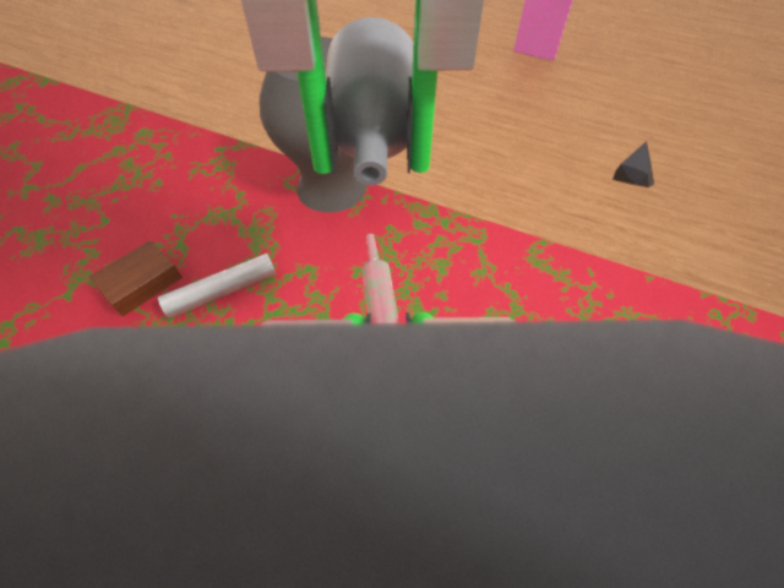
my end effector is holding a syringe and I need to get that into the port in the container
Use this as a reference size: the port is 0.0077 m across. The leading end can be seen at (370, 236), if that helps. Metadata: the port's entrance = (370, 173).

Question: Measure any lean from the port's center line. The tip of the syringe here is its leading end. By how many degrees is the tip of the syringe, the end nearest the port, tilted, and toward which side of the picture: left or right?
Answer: 7° to the left
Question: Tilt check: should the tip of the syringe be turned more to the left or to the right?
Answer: right
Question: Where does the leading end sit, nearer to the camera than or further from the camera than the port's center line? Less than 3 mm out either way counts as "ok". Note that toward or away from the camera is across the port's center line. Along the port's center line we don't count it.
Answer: Further
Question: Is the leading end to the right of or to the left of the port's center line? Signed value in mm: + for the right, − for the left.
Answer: 0.4
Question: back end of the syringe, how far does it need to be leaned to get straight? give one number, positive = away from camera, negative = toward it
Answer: +6°
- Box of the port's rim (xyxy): [361, 166, 379, 180]
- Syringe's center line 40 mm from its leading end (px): (383, 320)
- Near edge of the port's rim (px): (370, 166)
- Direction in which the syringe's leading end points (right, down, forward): [-0.14, -0.78, 0.60]
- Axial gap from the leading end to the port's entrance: 28.3 mm
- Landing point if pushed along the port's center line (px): (371, 184)
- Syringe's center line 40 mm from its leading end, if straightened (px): (368, 327)
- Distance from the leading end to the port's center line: 5.9 mm
